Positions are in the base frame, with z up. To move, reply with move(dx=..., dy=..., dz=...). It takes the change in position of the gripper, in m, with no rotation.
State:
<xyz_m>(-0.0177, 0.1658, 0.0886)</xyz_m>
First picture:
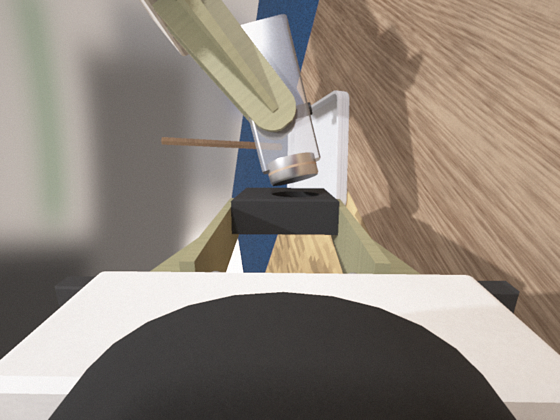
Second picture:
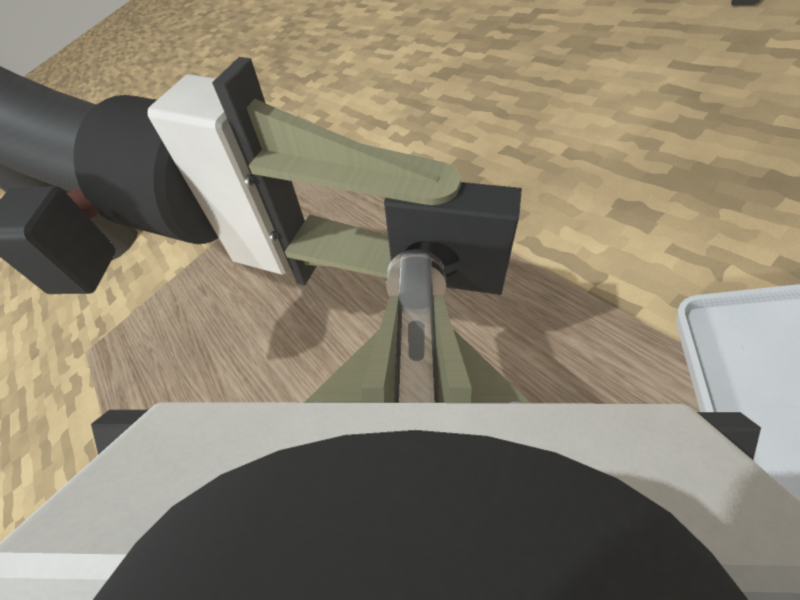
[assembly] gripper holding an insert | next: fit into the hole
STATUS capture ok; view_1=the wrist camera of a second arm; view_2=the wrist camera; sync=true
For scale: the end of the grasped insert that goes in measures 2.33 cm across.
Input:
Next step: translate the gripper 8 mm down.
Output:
move(dx=0.0000, dy=0.0000, dz=-0.0080)
